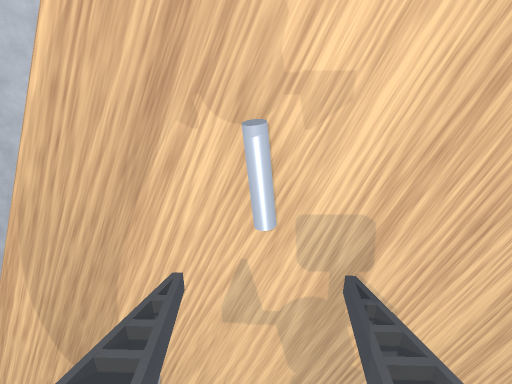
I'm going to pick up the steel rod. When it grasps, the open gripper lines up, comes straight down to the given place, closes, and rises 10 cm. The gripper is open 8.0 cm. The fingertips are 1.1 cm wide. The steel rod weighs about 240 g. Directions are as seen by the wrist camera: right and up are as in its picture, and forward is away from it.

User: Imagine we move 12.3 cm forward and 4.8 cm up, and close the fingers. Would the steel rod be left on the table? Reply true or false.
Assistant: false

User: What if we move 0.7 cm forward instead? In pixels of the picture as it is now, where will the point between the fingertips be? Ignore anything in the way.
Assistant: (263, 278)

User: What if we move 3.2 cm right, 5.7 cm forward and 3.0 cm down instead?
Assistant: (308, 304)

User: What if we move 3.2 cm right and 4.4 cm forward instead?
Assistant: (313, 263)

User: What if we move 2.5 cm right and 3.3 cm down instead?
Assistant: (313, 349)

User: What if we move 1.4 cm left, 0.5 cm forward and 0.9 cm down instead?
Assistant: (236, 296)

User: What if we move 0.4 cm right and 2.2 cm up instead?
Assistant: (270, 238)

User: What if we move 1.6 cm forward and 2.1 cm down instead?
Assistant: (262, 313)
